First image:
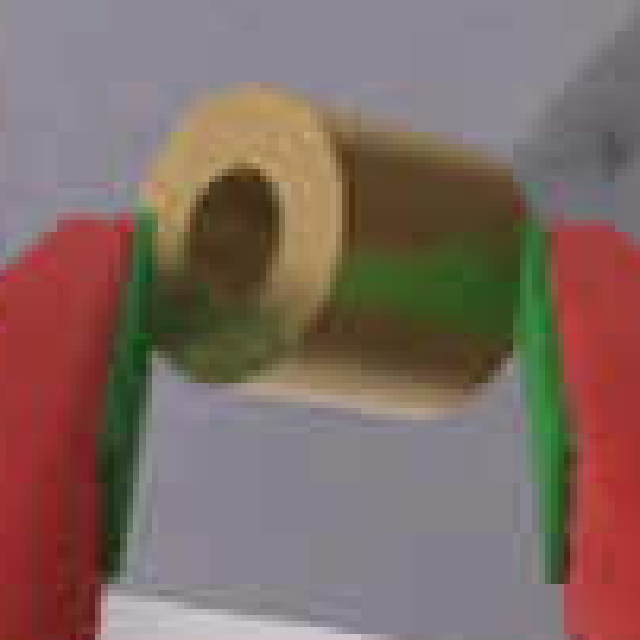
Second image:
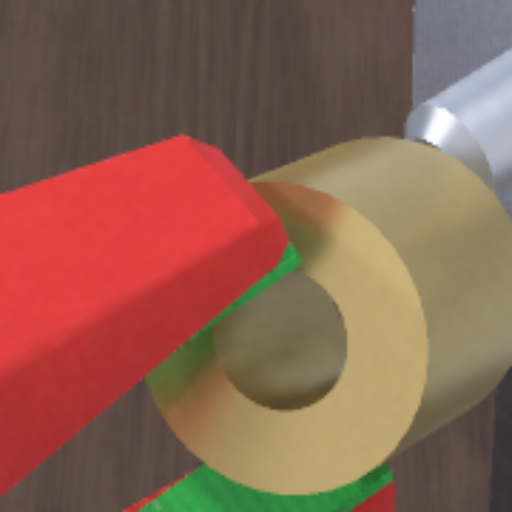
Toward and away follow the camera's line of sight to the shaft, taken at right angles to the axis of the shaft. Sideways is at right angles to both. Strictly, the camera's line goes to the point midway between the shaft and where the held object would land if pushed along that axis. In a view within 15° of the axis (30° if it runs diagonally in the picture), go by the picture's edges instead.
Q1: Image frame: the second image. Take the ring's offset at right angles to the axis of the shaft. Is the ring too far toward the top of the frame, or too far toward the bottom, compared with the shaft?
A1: Too far toward the bottom
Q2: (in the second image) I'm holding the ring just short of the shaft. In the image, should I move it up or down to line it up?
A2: up
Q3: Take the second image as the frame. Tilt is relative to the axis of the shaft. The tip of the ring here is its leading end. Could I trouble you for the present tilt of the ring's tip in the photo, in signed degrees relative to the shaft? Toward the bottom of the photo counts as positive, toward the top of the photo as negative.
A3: +3°
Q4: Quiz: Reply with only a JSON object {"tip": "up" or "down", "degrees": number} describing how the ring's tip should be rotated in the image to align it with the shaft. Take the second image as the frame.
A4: {"tip": "up", "degrees": 3}
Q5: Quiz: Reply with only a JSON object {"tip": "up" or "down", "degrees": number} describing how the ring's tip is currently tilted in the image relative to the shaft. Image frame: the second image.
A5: {"tip": "down", "degrees": 3}
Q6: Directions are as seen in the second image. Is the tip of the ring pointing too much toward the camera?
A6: No
